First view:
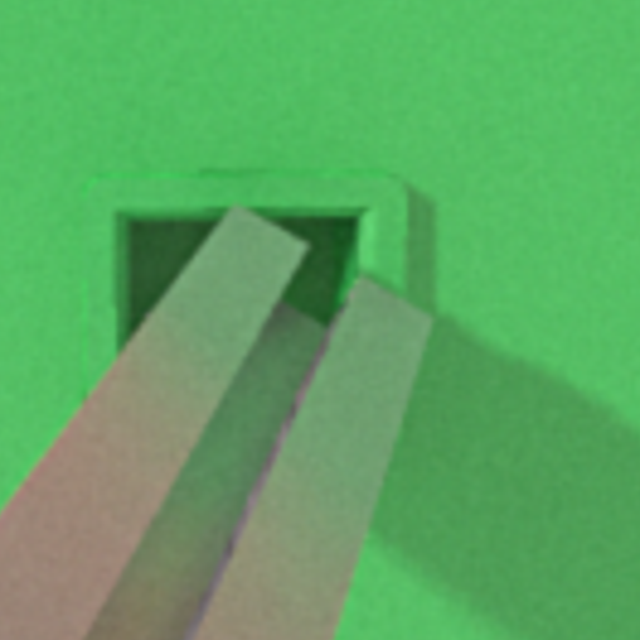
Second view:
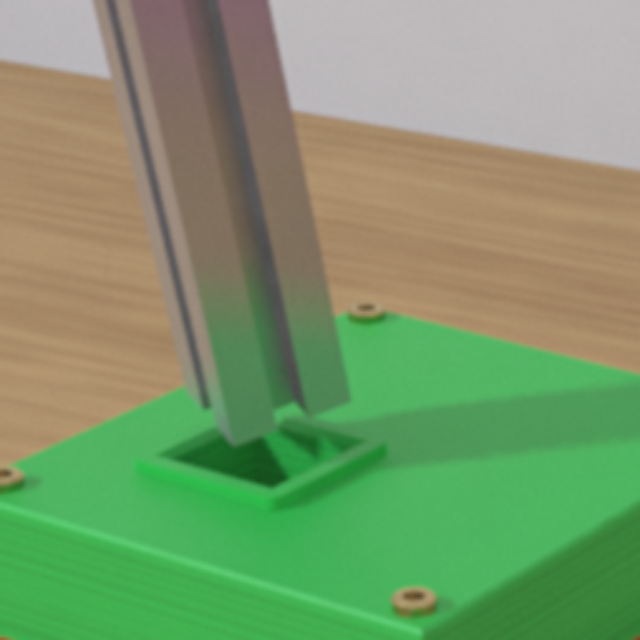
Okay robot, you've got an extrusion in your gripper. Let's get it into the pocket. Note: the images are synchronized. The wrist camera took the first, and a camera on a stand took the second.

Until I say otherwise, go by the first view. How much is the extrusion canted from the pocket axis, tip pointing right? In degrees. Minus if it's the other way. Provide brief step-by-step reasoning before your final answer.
Tip at x=278, y=354
50 mm back along its center line: x=190, y=522
If it were straight, that would be at x=354, y=524
The difference has a component of 162.5 px left
At about 14.11 px/mm, that's 162.5 / 14.11 = 11.5 mm
Its rear end leans asin(11.5 / 50) = 13° that way, so its tip points right
Answer: 13

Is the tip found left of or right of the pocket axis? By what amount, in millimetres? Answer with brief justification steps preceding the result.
Tip at x=278, y=354, pocket at x=244, y=334
Gap along the axis ≈ 8.1 mm
Pushed straight in, it lands at x=268, y=333
Its miss has a component of 23.9 px right
Scale that way ≈ 10.94 px/mm
Offset = 23.9 / 10.94 = 2.2 mm
Answer: 2.2 mm right

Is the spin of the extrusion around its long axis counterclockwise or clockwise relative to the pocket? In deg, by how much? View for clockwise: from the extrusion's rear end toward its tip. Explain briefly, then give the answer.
Across its tip, its midline runs from x=180, y=298 to x=376, y=411
Matched to the pocket, that would run from x=166, y=350 to x=391, y=359
So it's rolled about 29° clockwise
Answer: 29° clockwise
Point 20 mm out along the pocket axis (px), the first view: x=267, y=389
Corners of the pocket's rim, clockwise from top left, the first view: x=128, y=222, x=362, y=219, x=358, y=443, x=129, y=447
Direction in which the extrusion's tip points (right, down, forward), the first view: [0.15, -0.26, 0.96]
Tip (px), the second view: x=268, y=396
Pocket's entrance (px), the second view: x=261, y=447
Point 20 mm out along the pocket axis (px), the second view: x=256, y=329
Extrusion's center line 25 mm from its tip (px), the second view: x=238, y=260
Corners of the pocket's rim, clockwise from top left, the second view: x=165, y=454, x=252, y=413, x=356, y=441, x=271, y=484
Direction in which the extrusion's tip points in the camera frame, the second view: [0.09, 0.81, 0.57]
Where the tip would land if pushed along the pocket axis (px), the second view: x=270, y=443
